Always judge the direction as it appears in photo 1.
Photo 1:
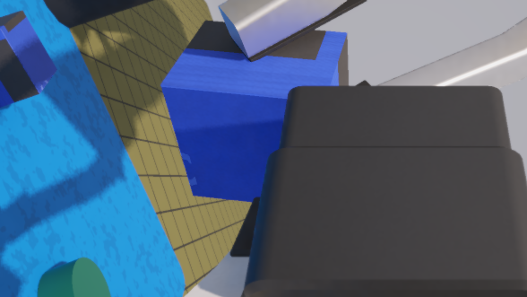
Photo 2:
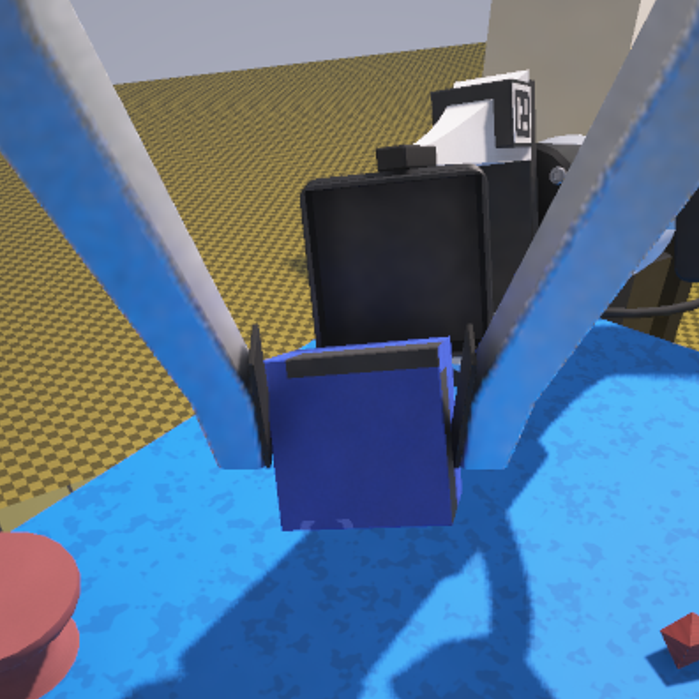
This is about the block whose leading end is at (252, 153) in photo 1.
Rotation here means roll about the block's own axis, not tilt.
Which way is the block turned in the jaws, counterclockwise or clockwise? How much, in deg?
6° clockwise
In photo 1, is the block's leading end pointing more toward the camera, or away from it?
toward
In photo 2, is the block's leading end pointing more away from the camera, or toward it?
away
